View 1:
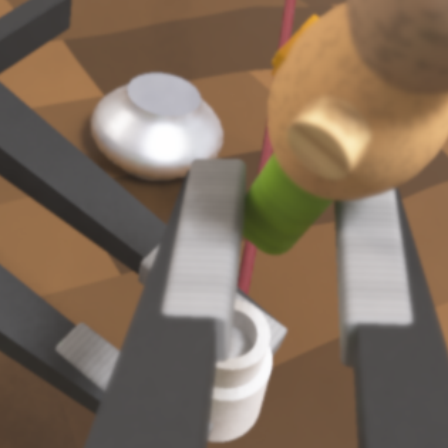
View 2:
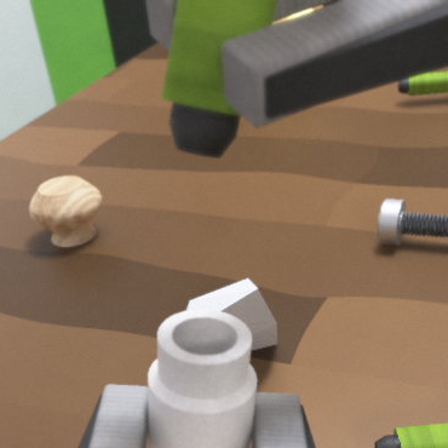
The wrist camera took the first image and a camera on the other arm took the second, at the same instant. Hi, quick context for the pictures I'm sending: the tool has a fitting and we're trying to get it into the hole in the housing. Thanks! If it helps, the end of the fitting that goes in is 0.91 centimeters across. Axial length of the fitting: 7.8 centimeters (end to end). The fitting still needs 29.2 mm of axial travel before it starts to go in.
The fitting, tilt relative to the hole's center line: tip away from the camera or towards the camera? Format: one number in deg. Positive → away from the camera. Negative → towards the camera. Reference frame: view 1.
15

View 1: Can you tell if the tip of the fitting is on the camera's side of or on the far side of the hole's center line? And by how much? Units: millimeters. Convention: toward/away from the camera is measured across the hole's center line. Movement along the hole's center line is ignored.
Far side, 1.4 mm
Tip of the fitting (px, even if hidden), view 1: [263, 229]
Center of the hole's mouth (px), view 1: [229, 332]
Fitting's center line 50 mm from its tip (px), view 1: [387, 67]
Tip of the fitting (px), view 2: [198, 152]
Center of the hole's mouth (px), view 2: [204, 335]
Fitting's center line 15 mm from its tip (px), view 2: [221, 33]
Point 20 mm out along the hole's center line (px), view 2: [210, 219]
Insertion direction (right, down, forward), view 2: [-0.03, 0.80, 0.60]
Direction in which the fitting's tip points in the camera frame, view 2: [-0.19, 0.92, 0.34]
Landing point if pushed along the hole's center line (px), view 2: [191, 330]
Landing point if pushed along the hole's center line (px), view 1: [242, 328]

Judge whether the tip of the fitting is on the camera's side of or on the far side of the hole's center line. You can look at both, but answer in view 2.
Far side

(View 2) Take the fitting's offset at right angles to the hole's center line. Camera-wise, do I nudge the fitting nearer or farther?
nearer
